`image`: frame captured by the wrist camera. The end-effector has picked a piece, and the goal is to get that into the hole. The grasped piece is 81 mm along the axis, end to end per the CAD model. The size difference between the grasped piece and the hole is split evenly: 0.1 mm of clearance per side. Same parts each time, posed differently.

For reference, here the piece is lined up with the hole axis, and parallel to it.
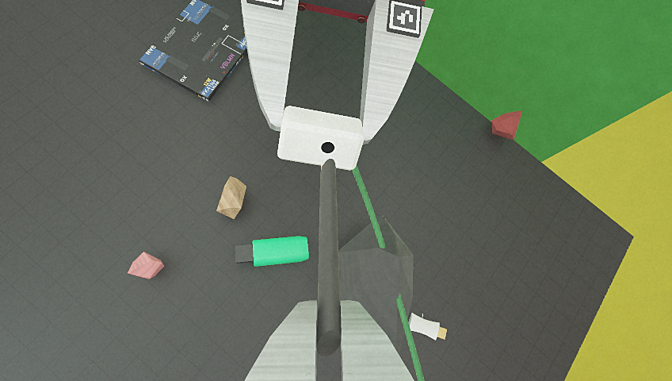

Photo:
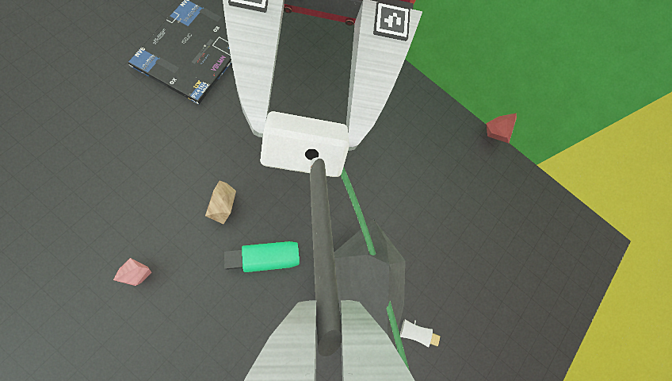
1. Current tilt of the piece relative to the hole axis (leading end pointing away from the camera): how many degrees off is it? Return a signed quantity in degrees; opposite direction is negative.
0
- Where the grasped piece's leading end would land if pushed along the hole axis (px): (317, 154)
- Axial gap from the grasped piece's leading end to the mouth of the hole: 6.1 mm

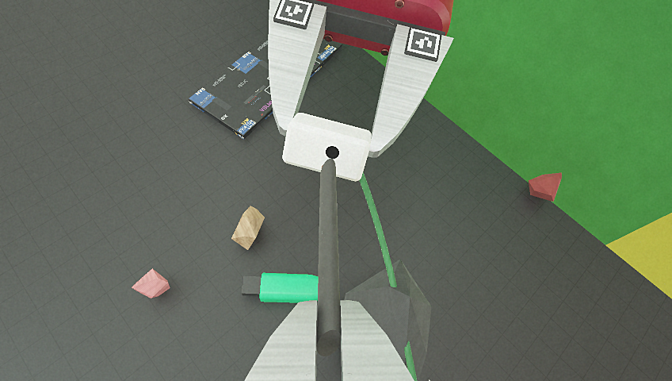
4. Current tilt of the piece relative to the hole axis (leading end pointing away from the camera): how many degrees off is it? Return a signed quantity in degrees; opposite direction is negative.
-9
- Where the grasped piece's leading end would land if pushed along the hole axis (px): (330, 156)
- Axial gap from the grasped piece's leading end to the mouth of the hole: 7.2 mm

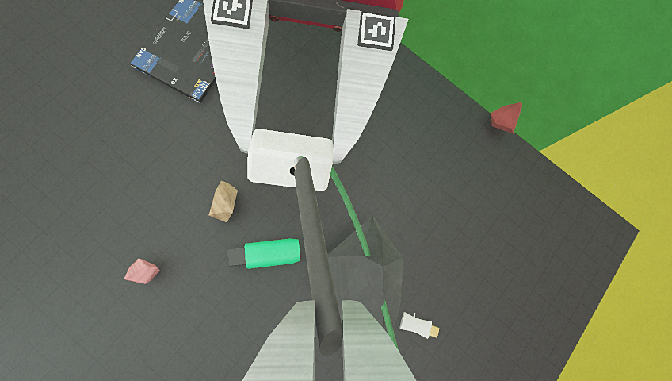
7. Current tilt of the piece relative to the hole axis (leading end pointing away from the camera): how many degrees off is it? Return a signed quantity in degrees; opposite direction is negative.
+4
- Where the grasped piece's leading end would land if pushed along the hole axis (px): (301, 154)
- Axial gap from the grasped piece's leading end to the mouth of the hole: 4.6 mm

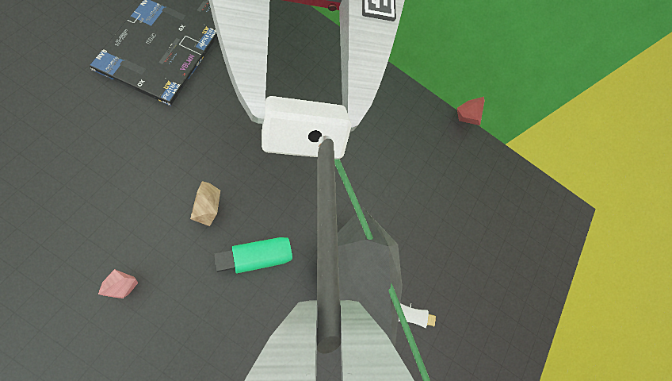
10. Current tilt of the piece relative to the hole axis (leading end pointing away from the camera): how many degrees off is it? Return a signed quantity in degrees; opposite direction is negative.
-9
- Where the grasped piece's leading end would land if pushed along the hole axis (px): (322, 127)
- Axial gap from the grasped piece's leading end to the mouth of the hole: 10.9 mm

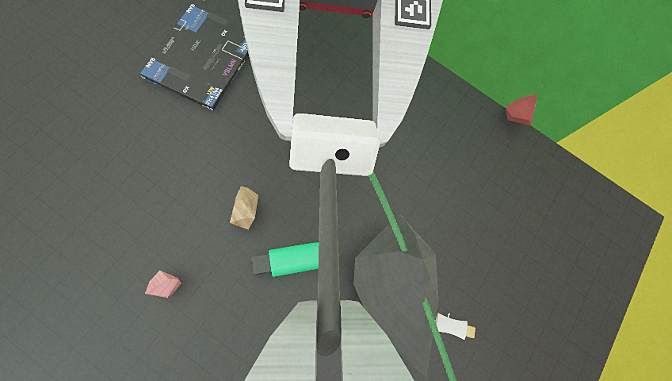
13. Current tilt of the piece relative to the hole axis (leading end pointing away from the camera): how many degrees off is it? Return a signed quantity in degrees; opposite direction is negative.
+1
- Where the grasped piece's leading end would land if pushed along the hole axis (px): (327, 161)
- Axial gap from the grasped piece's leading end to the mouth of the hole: 1.5 mm

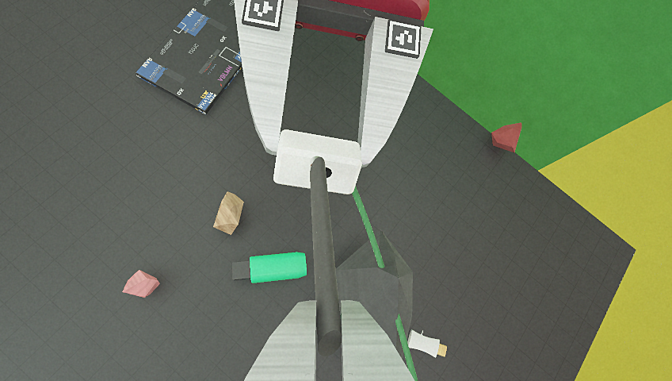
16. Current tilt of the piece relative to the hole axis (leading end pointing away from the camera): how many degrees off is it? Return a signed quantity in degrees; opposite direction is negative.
-1
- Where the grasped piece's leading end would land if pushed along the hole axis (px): (316, 159)
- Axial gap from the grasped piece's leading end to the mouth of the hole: 1.7 mm

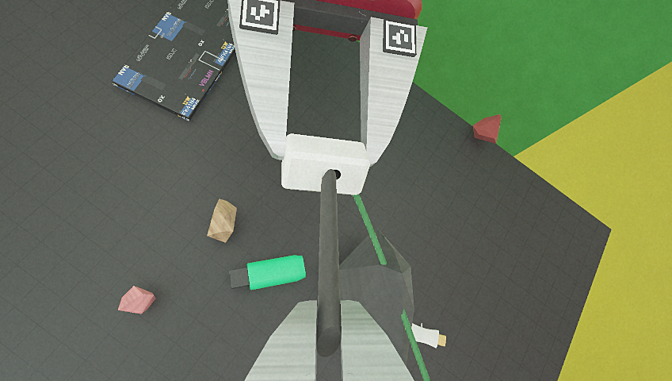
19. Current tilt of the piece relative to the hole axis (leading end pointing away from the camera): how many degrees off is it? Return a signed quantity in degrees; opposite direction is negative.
+5
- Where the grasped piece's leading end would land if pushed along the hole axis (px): (328, 173)
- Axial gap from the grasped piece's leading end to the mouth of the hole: 1.0 mm
